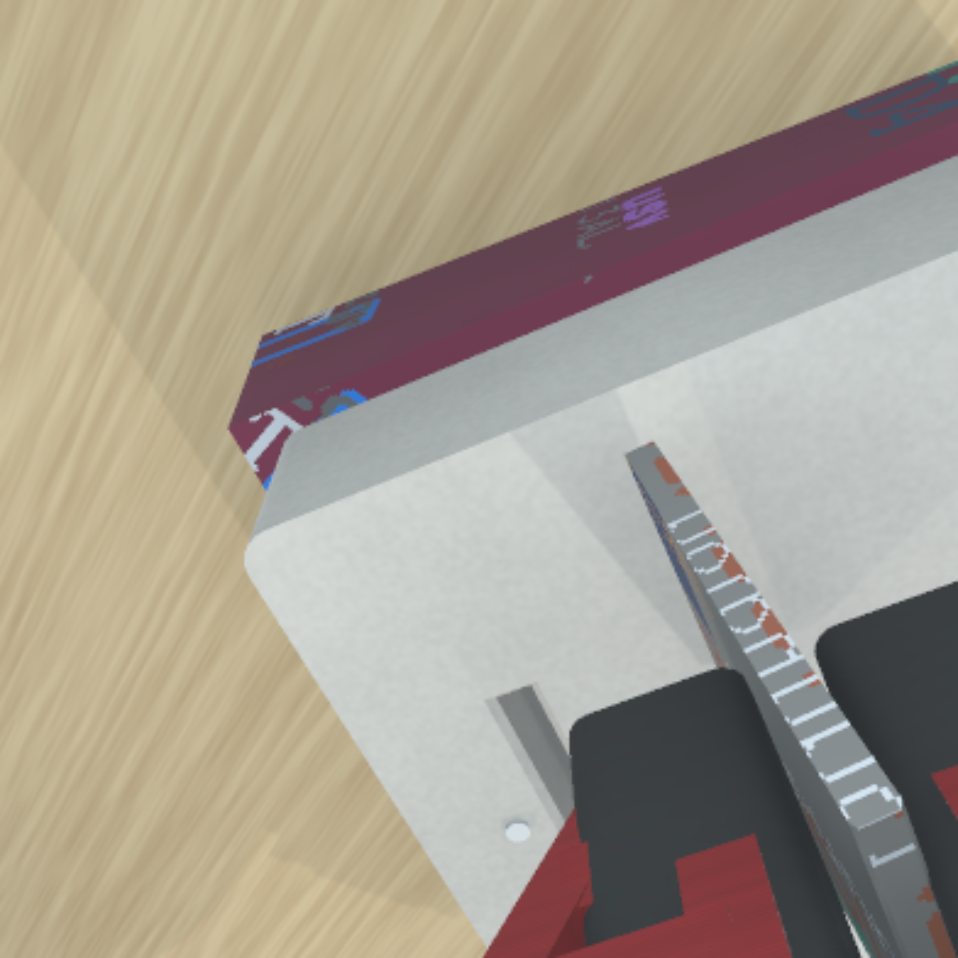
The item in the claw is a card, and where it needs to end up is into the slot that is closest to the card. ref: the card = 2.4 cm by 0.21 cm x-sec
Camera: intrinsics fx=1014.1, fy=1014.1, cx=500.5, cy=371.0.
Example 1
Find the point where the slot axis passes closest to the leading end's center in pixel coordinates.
(577, 832)
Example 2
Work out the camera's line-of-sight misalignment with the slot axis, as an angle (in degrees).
47
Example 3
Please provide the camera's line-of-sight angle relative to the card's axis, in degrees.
37
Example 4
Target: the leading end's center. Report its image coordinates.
(697, 586)
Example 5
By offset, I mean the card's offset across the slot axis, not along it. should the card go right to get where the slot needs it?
no
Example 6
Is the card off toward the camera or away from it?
toward
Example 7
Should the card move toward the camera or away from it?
away
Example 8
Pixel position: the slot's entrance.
(574, 808)
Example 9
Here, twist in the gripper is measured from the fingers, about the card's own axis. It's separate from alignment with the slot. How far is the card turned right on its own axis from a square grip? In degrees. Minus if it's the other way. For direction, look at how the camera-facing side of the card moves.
0
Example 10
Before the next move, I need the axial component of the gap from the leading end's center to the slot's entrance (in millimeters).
2
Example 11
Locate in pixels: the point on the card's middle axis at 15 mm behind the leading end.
(784, 732)
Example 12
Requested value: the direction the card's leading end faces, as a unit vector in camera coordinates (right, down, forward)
[-0.14, -0.34, 0.93]
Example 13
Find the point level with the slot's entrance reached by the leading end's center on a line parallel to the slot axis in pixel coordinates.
(690, 567)
